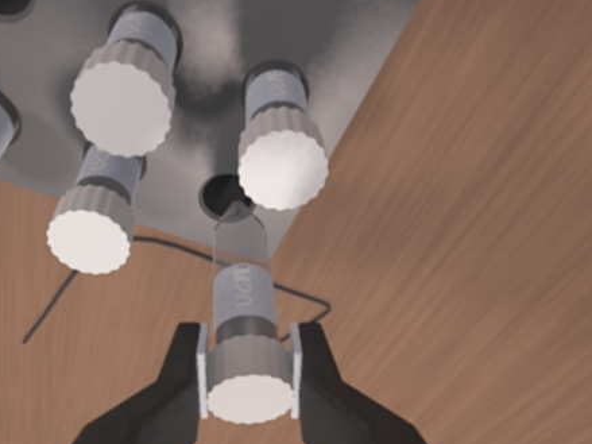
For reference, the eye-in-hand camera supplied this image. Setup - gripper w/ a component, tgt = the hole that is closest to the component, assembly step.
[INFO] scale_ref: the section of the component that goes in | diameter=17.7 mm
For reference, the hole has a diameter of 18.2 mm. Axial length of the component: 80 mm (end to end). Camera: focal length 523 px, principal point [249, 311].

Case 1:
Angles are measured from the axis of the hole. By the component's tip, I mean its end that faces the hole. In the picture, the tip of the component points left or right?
left

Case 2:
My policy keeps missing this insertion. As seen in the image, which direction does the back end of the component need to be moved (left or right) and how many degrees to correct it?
Left, 2 degrees

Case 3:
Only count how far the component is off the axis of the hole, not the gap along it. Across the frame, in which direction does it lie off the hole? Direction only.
right

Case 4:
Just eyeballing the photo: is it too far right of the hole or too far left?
It's too far right.

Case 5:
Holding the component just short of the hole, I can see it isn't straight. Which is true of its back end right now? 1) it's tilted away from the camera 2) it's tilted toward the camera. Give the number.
1
